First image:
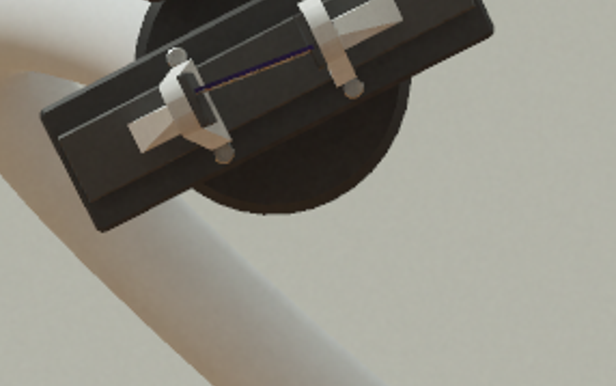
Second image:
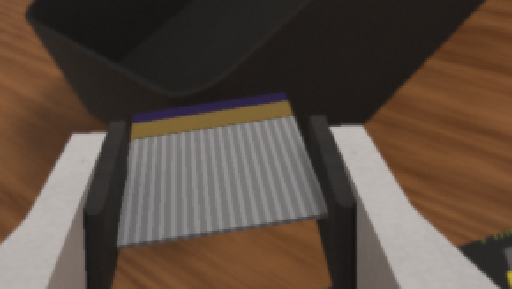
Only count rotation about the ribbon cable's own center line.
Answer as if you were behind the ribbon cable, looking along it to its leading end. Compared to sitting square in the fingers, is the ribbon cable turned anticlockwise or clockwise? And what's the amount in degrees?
6° anticlockwise
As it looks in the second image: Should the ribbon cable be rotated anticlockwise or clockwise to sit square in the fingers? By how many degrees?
6° clockwise
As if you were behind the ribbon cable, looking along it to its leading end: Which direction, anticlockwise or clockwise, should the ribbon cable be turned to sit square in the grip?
clockwise
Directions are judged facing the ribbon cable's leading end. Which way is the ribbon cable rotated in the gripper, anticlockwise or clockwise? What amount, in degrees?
6° clockwise
